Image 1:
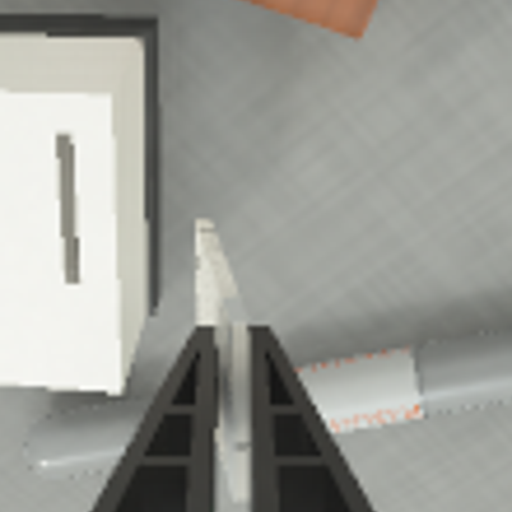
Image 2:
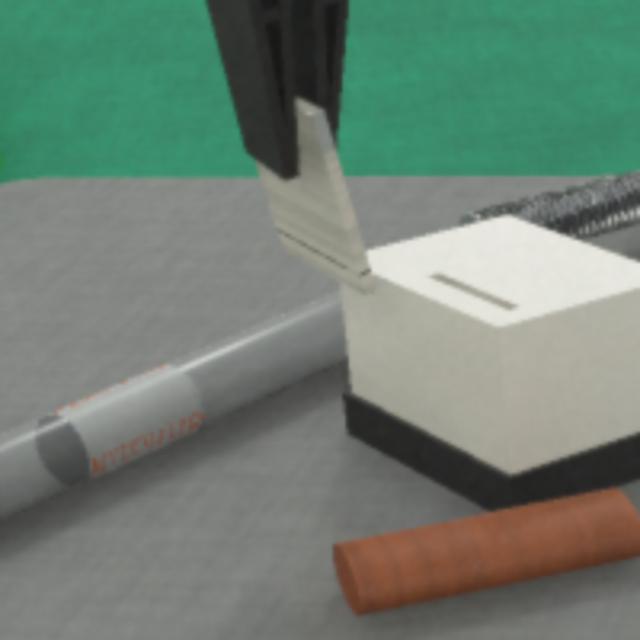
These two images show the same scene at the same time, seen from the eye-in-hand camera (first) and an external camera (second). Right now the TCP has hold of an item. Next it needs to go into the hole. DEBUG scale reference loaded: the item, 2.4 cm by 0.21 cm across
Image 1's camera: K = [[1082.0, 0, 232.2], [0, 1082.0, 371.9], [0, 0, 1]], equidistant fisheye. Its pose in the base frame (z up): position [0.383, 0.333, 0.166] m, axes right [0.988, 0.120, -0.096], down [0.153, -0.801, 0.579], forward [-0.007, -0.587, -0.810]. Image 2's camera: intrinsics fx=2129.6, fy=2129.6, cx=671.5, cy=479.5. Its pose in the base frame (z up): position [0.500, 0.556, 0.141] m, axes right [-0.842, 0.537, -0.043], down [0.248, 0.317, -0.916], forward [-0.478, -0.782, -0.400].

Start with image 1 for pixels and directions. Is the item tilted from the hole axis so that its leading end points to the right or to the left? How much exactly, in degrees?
left, 11°
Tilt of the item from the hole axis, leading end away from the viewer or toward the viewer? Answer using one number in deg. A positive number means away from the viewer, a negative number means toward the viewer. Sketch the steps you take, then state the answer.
Leading end at (204, 298)
30 mm back along its center line: (238, 407)
If it were straight, that would be at (174, 432)
The difference has a component of 38.0 px toward the viewer
At about 6.78 px/mm, that's 38.0 / 6.78 = 5.6 mm
Its rear end leans asin(5.6 / 30) = 11° that way, so its leading end points away from the viewer
Answer: 11
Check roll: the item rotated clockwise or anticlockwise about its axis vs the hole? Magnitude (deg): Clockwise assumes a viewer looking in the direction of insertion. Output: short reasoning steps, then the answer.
Across its leading end, its midline runs from (196, 298) to (211, 297)
Matched to the hole, that would run from (196, 298) to (211, 298)
So it's rolled about 2° anticlockwise
Answer: anticlockwise, 2°
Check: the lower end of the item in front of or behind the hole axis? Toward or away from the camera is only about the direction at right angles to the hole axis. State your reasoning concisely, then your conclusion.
Image 1: leading end at (204, 298), hole at (68, 210)
Image 2: leading end at (329, 270), hole at (472, 291)
Let g be the gap along the axis, d the offset away from image 1's camera, and s the offset to the right in image 1
s ≈ 22.2 mm
In image 1 it looks 2.6 mm out along the axis: 0.51 g + 0.85 d - 0.12 s = 2.6
In image 2 it looks 4.9 mm out along the axis: 0.95 g + 0.3 d - 0.07 s = 4.9
Solving: g = 6.0 mm, d = 2.6 mm
Answer: behind
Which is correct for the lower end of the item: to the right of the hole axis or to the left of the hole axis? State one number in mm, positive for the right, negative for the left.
22.2
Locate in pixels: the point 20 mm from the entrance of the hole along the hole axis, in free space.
(33, 281)
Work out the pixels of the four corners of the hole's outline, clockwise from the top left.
(55, 131), (72, 132), (80, 283), (64, 282)
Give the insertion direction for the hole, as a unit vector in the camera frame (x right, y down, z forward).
[0.10, -0.58, 0.81]
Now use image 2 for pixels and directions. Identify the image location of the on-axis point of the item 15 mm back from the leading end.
(304, 189)
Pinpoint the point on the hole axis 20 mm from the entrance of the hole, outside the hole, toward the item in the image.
(462, 170)
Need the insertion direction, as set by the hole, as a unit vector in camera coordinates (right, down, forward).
[0.04, 0.92, 0.40]
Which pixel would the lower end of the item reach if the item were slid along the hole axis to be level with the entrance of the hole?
(333, 306)
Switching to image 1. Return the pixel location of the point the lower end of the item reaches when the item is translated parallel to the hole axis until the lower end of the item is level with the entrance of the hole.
(209, 276)
